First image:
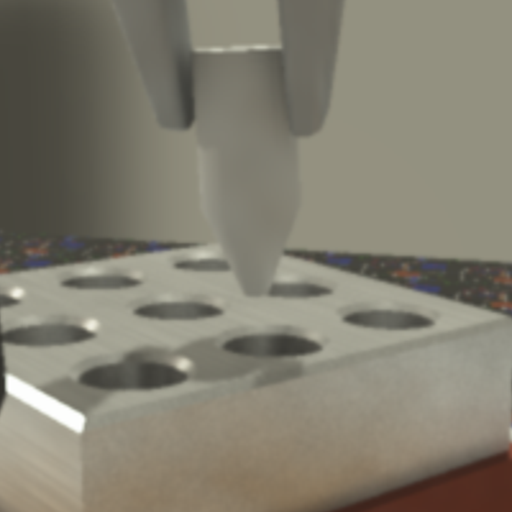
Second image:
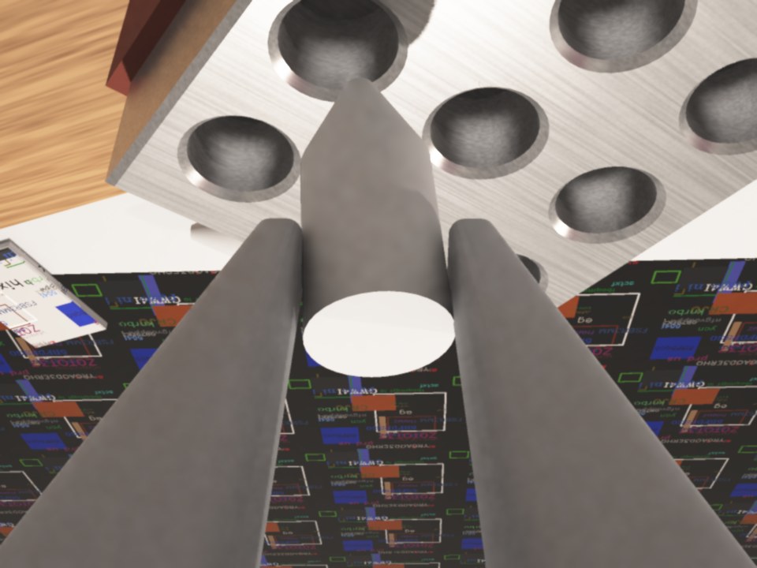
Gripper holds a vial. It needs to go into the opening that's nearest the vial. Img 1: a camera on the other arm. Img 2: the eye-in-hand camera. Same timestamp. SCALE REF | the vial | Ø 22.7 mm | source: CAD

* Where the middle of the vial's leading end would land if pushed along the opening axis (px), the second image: (360, 53)
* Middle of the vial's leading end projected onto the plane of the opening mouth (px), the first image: (255, 337)
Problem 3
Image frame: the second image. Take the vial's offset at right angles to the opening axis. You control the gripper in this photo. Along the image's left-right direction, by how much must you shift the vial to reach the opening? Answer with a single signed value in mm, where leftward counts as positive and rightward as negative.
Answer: +4.3 mm
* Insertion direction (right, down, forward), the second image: [0.00, -0.79, 0.61]
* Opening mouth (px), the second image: (338, 49)
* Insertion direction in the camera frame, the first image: [-0.01, 0.96, 0.27]
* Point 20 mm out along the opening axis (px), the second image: (334, 120)
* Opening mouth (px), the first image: (272, 340)
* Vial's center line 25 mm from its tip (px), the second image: (367, 187)
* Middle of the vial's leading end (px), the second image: (359, 89)
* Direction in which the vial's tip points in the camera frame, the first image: [0.05, 0.97, 0.25]
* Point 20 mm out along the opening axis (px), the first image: (273, 255)
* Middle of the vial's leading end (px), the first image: (256, 293)
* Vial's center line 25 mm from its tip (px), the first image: (250, 186)
